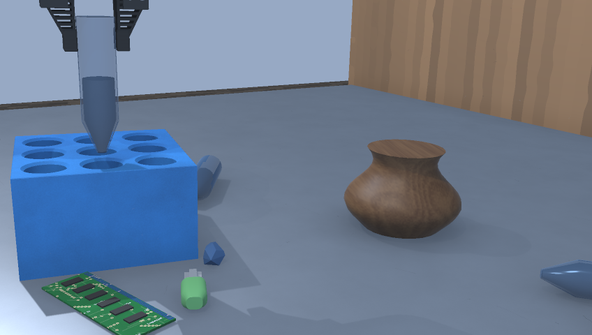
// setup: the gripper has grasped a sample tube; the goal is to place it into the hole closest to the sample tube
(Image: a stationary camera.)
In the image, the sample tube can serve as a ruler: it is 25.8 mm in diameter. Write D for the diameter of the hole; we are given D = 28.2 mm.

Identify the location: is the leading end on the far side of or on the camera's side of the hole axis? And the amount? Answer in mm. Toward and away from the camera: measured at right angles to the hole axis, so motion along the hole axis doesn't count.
Unclear from this view: somewhere between 0.0 mm and 12.0 mm to the far side. I'd look again from closer, or from another side.
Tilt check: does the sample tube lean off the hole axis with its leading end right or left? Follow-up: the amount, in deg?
0°
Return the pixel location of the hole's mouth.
(103, 163)
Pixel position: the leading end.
(102, 152)
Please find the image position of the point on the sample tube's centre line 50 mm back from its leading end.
(98, 83)
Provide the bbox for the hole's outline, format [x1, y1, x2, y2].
[82, 158, 123, 168]
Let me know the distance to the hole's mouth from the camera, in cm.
48.0 cm
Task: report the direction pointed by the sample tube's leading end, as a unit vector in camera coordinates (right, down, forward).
[-0.03, 0.96, 0.27]
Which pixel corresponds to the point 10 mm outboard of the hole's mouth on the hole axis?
(102, 149)
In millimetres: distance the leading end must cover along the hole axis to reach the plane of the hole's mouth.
6.7 mm
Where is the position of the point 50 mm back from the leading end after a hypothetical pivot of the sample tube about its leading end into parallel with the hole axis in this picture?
(98, 83)
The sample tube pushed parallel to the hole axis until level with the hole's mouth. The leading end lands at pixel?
(102, 161)
